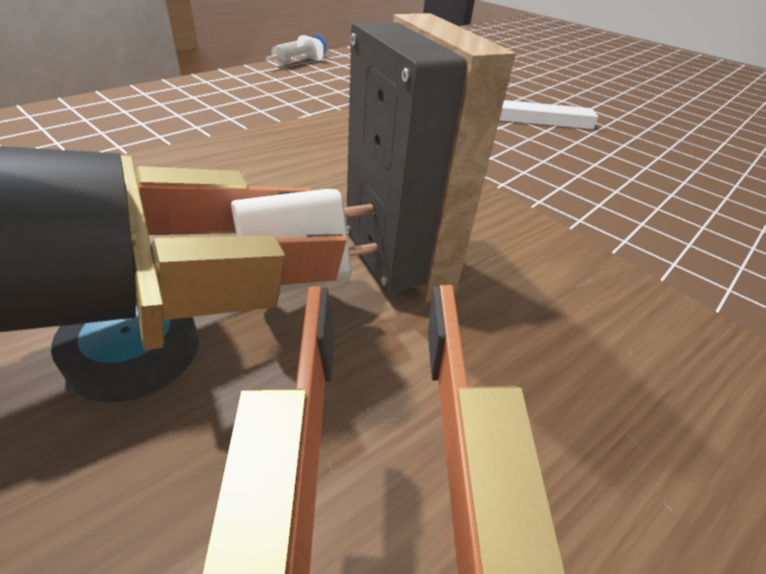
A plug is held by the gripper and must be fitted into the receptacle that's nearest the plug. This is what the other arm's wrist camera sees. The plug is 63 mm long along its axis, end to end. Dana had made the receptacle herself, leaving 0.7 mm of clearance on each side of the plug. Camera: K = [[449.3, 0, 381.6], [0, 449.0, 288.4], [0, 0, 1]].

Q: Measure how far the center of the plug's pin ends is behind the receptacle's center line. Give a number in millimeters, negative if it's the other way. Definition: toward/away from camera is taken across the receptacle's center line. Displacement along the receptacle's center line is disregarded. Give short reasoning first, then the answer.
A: Tip at [374, 228], receptacle at [371, 224]
Gap along the axis ≈ 1.3 mm
Pushed straight in, it lands at [377, 227]
Its miss has a component of 4.9 px toward the viewer
Scale that way ≈ 0.77 px/mm
Offset = 4.9 / 0.77 = 6.4 mm
=> -6.4

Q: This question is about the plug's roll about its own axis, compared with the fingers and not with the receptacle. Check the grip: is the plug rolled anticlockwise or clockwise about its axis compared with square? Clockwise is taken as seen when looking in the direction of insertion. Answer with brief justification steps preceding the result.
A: Across its tip, its midline runs from [372, 204] to [376, 251]
Square in the fingers, that would run from [376, 207] to [372, 247]
So it's rolled about 27° anticlockwise
=> Anticlockwise

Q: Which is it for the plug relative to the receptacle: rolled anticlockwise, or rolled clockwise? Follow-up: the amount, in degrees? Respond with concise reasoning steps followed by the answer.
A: Across its tip, its midline runs from [372, 204] to [376, 251]
Matched to the receptacle, that would run from [376, 207] to [372, 247]
So it's rolled about 27° anticlockwise
=> Anticlockwise, 27 deg

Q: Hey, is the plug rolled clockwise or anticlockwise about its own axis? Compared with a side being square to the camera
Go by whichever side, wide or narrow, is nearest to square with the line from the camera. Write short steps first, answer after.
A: Across its tip, its midline runs from [372, 204] to [376, 251]
Square to the camera, that would run from [370, 204] to [378, 251]
So it's rolled about 9° clockwise
=> Clockwise

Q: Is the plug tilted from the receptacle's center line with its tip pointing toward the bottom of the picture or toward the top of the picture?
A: Down

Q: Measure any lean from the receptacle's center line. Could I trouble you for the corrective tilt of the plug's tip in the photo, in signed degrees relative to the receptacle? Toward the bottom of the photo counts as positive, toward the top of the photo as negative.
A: -2°

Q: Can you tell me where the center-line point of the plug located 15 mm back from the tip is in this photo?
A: [345, 232]

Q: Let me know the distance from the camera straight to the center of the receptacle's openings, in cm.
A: 22.6 cm

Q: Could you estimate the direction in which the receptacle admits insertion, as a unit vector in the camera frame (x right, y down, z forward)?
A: [0.90, -0.23, 0.36]
